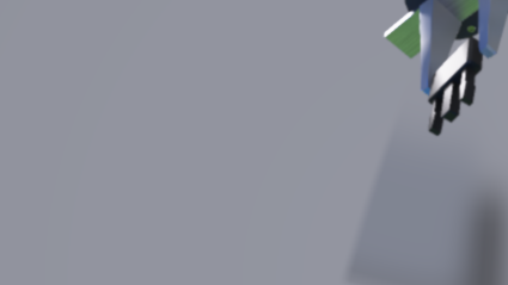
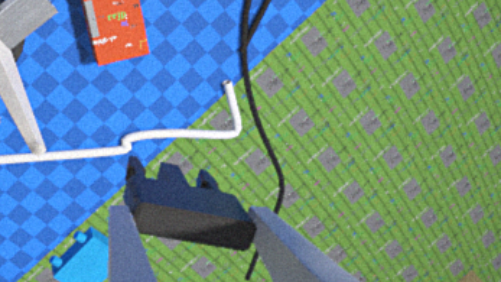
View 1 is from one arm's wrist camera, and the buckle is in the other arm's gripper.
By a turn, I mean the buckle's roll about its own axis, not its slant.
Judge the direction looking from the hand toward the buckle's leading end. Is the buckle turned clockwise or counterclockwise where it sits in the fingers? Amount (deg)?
Clockwise, 10 degrees

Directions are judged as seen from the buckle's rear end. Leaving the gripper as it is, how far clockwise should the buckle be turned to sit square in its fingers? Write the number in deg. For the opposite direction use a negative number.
-10

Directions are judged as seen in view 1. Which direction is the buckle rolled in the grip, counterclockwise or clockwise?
Counterclockwise
